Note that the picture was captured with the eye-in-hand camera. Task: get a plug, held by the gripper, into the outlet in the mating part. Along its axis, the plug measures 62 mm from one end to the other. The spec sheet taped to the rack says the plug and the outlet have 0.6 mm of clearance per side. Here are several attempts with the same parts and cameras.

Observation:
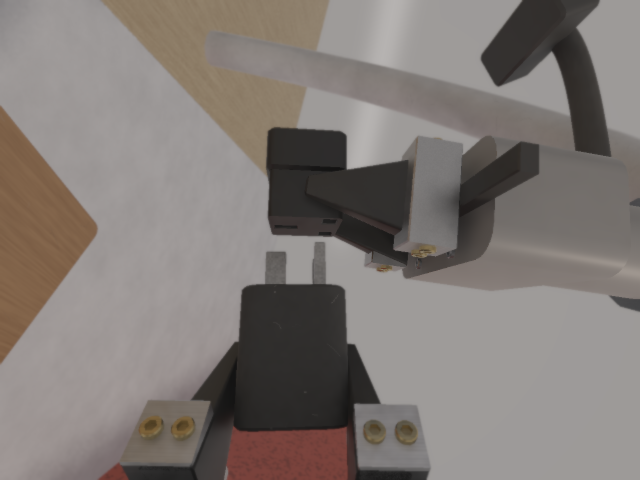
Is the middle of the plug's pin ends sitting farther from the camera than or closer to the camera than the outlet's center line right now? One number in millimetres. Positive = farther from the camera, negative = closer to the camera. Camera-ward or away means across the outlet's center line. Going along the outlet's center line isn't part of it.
-0.2

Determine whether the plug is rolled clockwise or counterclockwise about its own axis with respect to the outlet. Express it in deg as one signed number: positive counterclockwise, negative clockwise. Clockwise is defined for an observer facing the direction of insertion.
1

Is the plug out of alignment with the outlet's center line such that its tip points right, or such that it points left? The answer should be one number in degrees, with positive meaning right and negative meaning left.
-1
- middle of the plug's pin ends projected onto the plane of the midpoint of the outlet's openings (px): [295, 227]

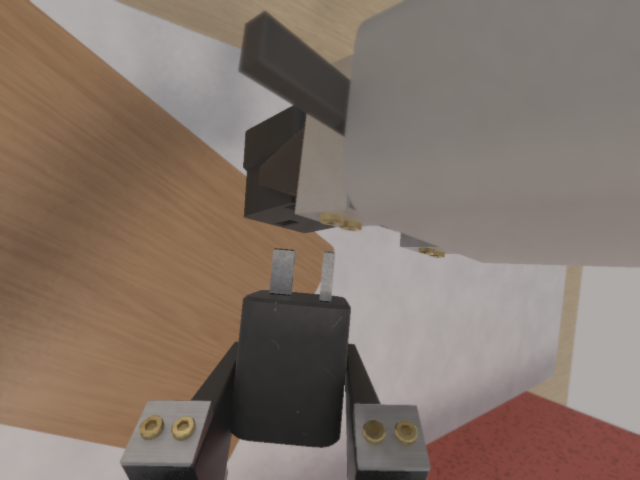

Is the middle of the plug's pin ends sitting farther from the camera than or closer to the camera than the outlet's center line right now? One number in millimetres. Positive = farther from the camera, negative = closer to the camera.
2.2

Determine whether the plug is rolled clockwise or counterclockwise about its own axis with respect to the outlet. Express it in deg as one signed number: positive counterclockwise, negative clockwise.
-42

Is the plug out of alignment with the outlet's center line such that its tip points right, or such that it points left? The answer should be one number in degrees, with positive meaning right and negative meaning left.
3
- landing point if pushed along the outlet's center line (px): [305, 221]
